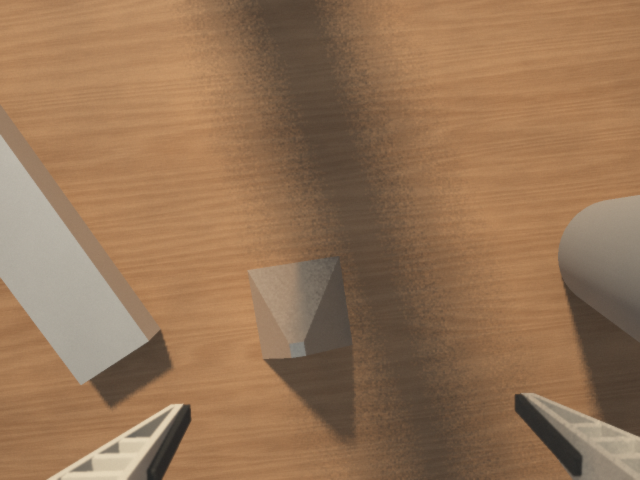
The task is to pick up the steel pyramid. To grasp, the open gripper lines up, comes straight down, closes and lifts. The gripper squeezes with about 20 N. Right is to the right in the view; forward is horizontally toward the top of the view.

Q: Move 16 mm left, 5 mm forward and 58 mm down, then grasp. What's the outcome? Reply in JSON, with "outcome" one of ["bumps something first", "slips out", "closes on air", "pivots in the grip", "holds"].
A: {"outcome": "holds"}

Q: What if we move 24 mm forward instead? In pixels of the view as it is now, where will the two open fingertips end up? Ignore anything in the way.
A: (188, 322) and (517, 312)

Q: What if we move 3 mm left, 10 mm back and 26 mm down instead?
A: (202, 404) and (472, 396)

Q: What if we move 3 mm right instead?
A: (204, 411) and (526, 401)

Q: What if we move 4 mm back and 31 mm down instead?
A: (213, 381) and (475, 373)

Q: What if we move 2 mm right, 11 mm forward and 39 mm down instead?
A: (223, 328) and (477, 321)

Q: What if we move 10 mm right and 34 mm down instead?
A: (244, 366) and (502, 358)
